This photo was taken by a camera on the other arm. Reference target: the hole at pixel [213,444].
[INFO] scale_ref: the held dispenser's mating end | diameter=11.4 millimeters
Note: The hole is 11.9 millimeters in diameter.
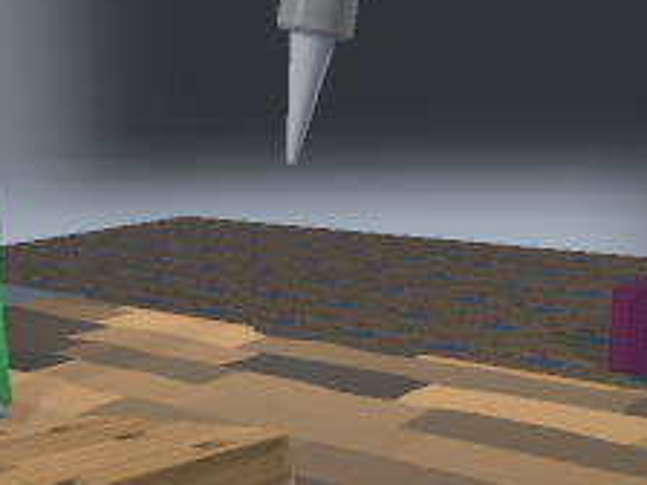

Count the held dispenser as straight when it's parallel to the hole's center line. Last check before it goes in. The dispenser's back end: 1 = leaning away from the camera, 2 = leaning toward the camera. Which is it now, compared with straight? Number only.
2
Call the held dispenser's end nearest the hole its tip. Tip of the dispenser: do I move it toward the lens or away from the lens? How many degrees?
Toward the lens, 8°
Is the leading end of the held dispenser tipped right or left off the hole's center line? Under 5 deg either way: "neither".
Left
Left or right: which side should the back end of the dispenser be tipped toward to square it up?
Left
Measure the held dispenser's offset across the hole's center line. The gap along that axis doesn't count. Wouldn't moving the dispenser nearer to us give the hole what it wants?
No
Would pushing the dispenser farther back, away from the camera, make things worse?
No
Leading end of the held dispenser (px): [291, 163]
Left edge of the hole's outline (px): [192, 447]
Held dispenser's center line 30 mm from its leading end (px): [312, 40]
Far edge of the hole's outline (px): [213, 440]
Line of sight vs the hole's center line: 80 deg
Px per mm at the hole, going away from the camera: 0.7
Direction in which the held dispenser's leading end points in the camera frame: [-0.18, 0.94, 0.28]
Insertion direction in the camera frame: [0.14, 0.98, 0.17]
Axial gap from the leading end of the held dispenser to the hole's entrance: 7.10 cm
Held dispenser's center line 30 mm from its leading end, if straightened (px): [274, 40]
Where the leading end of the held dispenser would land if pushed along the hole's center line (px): [328, 437]
